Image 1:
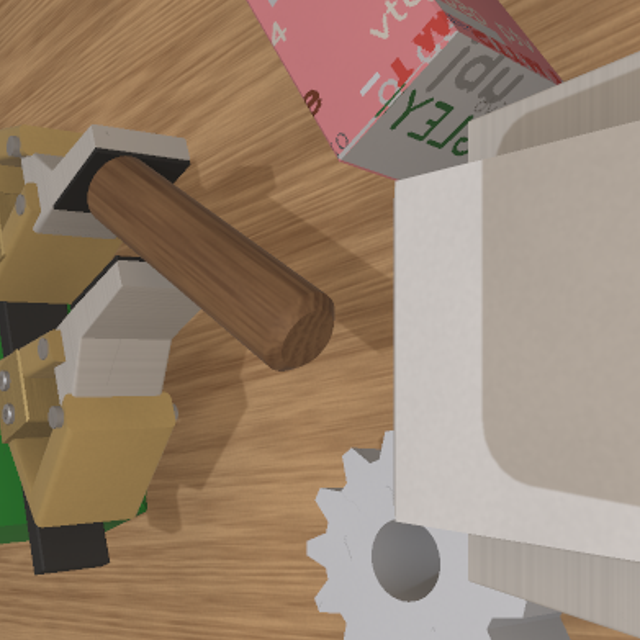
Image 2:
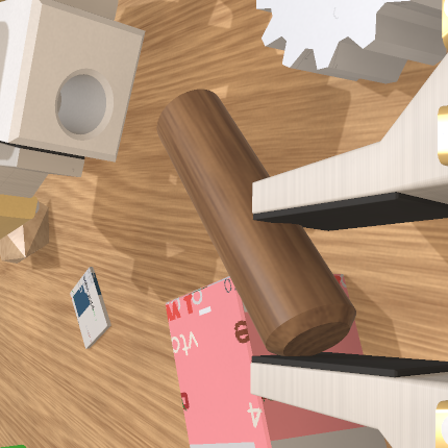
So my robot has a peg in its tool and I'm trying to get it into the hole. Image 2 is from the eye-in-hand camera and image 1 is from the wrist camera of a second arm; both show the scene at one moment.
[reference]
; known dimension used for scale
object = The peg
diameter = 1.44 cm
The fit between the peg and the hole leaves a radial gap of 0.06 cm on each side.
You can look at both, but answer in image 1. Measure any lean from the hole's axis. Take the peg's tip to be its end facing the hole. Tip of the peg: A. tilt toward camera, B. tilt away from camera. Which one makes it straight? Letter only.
A

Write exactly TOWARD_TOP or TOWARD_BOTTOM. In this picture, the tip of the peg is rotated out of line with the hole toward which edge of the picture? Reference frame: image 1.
TOWARD_BOTTOM

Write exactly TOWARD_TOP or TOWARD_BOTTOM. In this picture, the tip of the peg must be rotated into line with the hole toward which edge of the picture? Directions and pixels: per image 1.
TOWARD_TOP

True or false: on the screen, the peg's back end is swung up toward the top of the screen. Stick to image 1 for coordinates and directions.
True

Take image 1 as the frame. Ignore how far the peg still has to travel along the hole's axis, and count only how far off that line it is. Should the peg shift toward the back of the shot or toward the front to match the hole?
Toward the front

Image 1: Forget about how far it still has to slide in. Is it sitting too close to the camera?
No

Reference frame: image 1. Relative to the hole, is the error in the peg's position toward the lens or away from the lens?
Away from the lens

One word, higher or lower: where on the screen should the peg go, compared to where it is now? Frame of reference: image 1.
higher

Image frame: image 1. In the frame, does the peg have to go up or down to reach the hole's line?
It has to go up in the frame.
